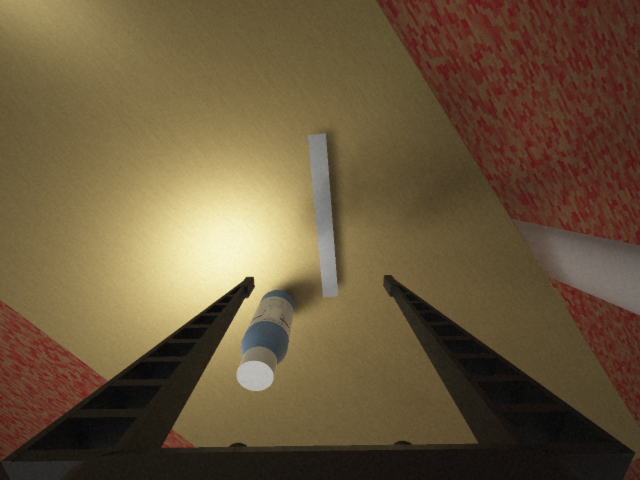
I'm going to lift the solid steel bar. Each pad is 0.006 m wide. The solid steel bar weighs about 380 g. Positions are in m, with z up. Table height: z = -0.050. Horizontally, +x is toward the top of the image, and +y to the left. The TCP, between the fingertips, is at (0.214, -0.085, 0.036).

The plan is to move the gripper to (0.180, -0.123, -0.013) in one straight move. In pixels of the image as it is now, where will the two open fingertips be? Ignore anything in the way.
(310, 292) and (406, 291)

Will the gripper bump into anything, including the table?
No.
